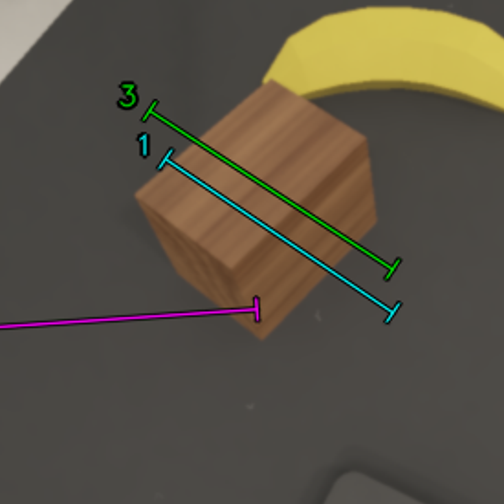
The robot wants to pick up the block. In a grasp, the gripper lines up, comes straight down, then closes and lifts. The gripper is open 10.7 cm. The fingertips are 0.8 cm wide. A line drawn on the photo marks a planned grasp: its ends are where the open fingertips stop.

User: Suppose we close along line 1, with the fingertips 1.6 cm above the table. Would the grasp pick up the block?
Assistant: Yes.
